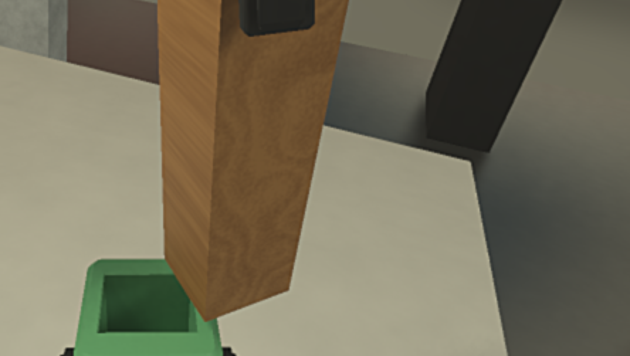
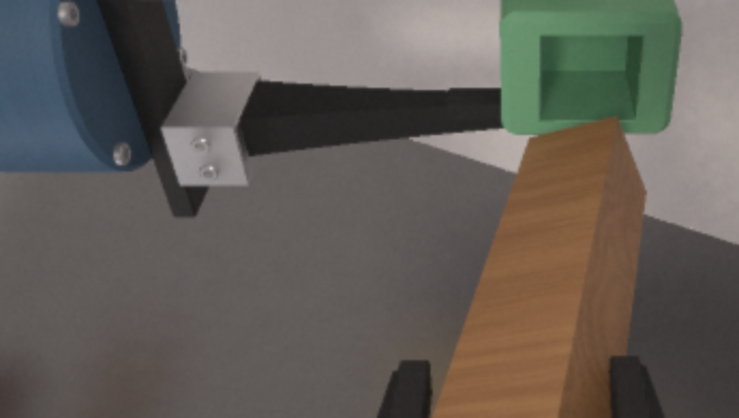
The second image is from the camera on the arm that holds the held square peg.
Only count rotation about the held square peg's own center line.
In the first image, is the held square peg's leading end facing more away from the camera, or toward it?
Away
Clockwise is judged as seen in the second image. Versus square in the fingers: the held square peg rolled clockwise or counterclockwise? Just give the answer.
Counterclockwise
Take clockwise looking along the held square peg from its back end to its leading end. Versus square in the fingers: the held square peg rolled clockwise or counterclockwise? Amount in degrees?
Counterclockwise, 22 degrees
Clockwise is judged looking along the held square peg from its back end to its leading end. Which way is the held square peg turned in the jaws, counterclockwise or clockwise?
Counterclockwise
